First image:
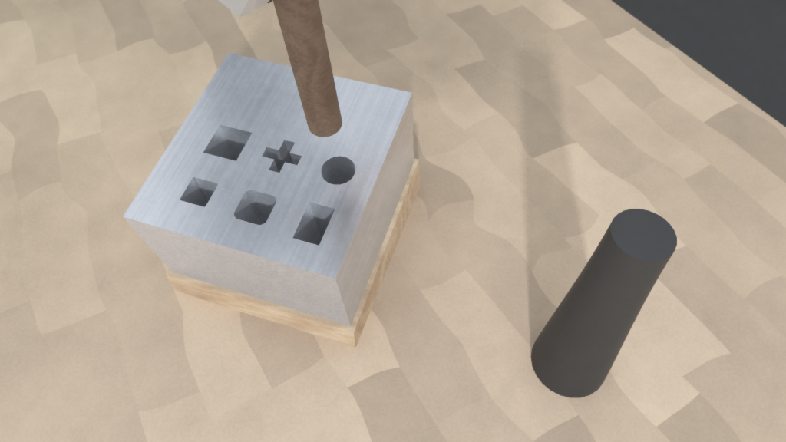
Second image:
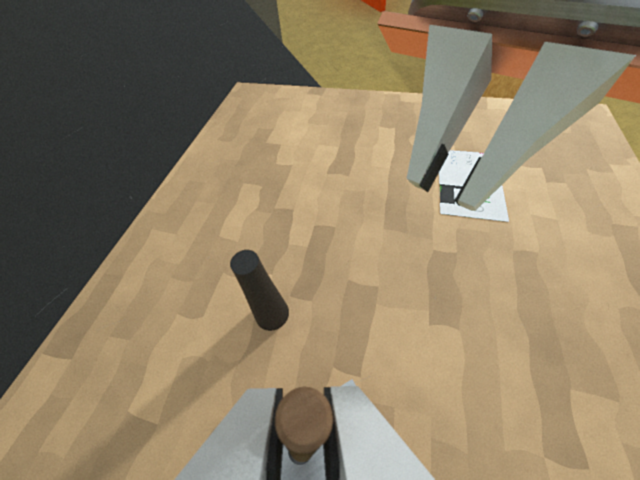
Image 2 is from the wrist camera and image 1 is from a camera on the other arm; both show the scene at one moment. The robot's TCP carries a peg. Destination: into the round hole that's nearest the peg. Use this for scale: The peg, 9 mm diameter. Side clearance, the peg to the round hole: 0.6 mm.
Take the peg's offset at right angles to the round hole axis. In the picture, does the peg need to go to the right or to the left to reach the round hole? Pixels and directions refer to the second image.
It needs to go to the left.
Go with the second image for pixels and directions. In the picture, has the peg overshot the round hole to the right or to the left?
It has overshot to the right.
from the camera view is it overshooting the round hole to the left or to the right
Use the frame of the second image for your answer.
to the right
